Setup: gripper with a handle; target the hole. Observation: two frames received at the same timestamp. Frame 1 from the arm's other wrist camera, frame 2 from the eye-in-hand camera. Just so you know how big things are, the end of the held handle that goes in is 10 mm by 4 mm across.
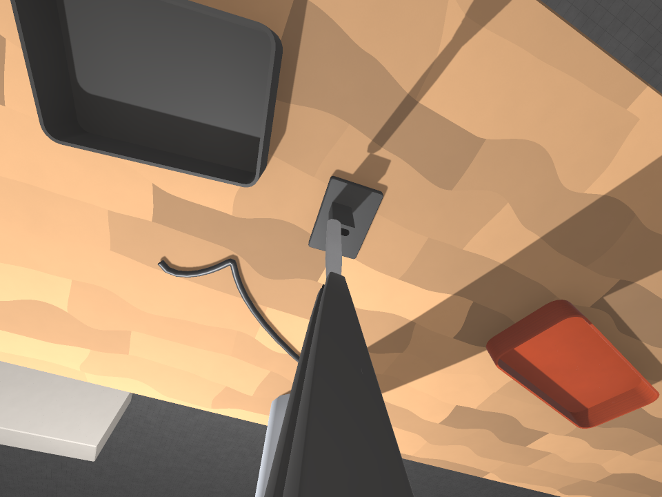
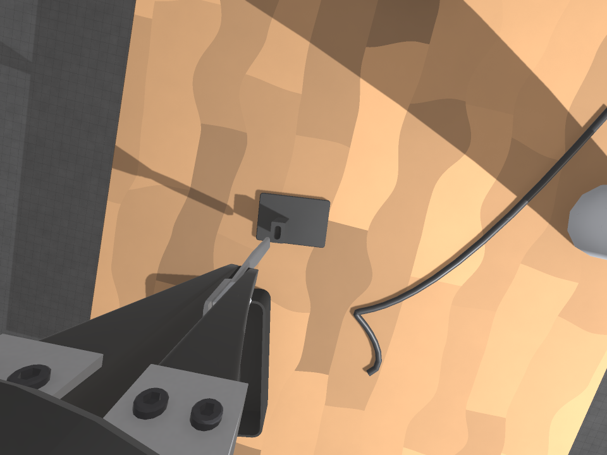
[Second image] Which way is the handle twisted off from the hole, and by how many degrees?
Counterclockwise, 8°
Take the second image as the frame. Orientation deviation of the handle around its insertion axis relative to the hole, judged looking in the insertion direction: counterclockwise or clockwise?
counterclockwise
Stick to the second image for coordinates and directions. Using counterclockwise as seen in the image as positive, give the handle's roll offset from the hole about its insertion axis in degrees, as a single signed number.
8
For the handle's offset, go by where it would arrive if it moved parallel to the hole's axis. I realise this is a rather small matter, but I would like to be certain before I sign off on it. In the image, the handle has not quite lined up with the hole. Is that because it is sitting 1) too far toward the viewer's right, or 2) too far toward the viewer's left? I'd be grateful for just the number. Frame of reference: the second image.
2
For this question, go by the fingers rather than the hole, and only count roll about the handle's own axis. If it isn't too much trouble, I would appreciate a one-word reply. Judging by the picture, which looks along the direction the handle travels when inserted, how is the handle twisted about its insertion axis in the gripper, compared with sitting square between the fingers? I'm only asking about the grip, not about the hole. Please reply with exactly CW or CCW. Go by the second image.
CCW
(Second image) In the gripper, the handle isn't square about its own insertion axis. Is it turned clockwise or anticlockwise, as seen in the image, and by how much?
anticlockwise, 14°
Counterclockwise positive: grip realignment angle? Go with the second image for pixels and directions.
-14°
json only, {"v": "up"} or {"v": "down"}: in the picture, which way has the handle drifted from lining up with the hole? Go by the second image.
{"v": "down"}
